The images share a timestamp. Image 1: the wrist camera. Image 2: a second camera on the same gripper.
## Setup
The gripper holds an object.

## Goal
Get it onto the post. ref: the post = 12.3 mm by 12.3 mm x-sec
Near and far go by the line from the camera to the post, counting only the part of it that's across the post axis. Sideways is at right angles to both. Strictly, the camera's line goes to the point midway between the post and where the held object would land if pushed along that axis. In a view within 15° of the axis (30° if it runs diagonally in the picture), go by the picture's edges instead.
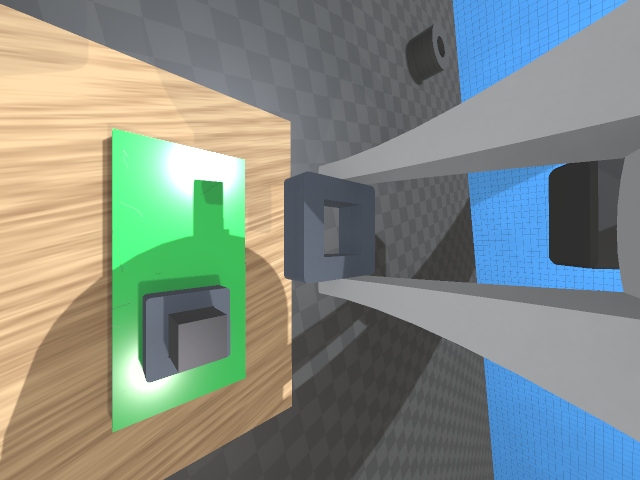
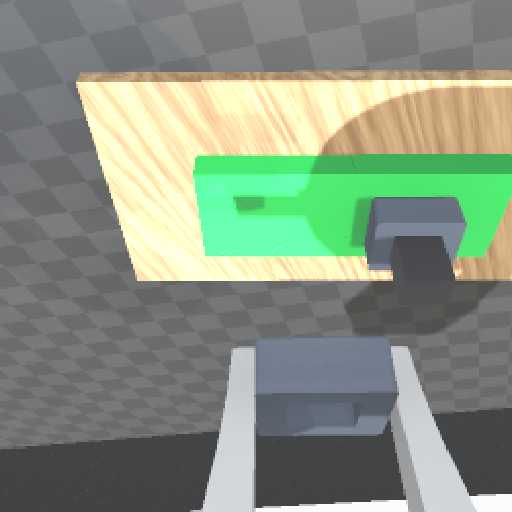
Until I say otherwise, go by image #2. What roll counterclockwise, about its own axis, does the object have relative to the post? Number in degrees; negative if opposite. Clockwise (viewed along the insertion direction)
0
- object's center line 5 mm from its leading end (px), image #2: [321, 394]
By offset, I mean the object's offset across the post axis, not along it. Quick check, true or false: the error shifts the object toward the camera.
True
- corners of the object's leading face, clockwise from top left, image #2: [254, 336], [389, 335], [373, 383], [258, 384]
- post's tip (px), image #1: [204, 342]
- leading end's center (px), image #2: [318, 361]
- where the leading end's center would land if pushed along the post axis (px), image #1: [274, 233]
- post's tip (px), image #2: [426, 292]
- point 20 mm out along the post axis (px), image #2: [450, 386]
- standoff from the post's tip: 23.4 mm
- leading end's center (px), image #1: [321, 230]
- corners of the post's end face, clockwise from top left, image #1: [178, 324], [227, 314], [227, 357], [178, 373]
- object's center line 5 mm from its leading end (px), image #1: [334, 229]
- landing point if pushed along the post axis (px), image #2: [310, 243]
